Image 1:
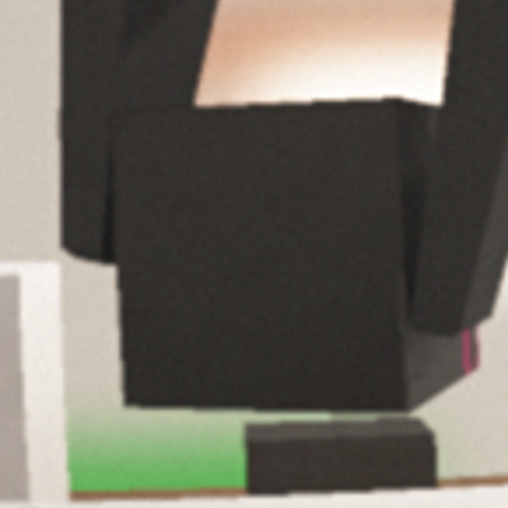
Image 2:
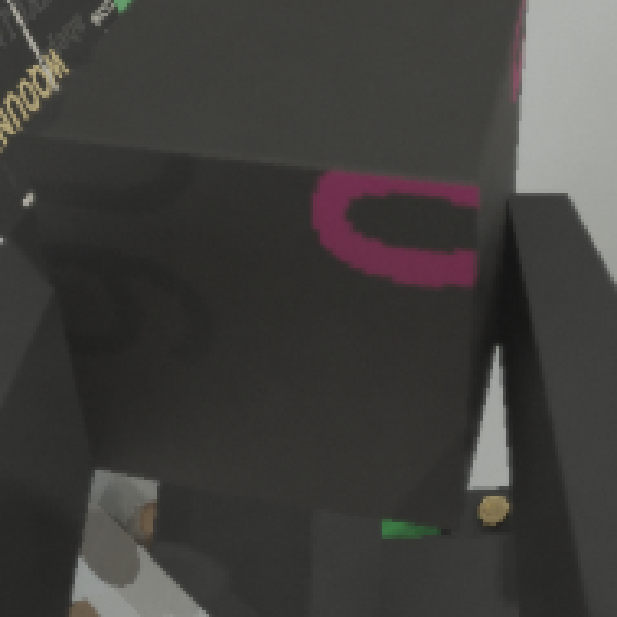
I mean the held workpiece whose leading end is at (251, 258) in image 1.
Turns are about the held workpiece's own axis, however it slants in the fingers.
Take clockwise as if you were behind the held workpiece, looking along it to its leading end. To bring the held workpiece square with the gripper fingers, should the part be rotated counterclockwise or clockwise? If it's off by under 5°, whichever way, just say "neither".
Counterclockwise
